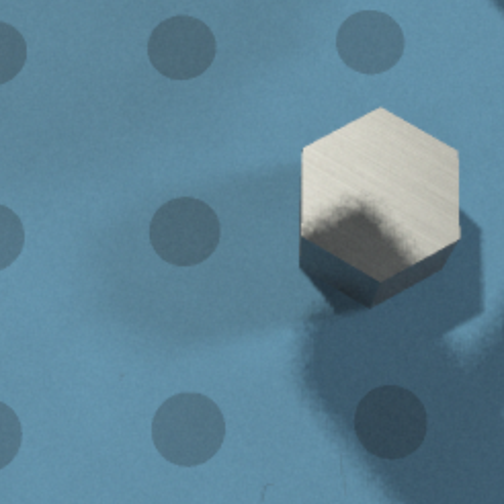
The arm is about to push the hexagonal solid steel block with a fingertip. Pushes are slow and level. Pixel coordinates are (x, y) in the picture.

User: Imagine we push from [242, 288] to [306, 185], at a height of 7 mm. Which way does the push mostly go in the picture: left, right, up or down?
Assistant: up

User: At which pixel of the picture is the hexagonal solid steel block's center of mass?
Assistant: [375, 211]

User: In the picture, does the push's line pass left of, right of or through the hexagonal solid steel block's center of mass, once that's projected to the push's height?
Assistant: Left of it

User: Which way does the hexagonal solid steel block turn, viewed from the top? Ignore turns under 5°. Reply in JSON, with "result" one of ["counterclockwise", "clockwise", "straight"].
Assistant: {"result": "clockwise"}
